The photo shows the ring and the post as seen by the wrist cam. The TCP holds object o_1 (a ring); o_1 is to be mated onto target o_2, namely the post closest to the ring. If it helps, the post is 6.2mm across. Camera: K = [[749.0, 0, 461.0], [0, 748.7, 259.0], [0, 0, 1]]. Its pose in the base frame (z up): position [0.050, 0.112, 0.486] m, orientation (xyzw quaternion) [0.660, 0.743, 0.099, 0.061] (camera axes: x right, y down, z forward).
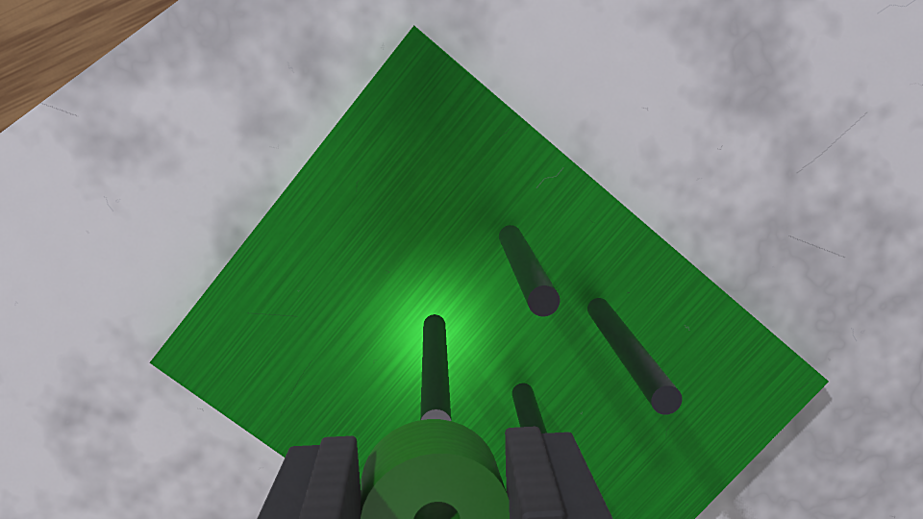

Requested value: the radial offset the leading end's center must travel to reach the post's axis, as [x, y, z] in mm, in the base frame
[-0.2, 1.1, 0.0]
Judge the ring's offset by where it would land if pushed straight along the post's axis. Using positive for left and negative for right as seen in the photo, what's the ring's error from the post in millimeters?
+1.1 mm
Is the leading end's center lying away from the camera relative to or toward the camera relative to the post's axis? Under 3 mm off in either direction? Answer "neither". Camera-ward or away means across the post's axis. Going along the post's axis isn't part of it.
neither
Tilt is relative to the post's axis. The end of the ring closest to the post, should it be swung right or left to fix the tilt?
It should be swung right.
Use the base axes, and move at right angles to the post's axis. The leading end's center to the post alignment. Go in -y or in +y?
+y
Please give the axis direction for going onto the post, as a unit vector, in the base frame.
[0.00, 0.00, -1.00]
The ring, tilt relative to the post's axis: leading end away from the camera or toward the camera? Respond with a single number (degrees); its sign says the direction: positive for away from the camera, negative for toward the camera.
1
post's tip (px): [435, 424]
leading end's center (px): [430, 482]
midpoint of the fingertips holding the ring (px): [434, 498]
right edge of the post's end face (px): [451, 423]
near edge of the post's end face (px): [435, 409]
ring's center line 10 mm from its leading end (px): [435, 514]
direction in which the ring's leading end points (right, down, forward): [-0.12, -0.22, 0.97]
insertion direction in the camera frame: [-0.04, -0.23, 0.97]
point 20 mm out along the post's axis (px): [436, 475]
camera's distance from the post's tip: 15.1 cm
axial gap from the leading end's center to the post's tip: 21.9 mm
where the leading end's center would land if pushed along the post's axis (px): [430, 424]
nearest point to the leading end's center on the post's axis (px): [436, 481]
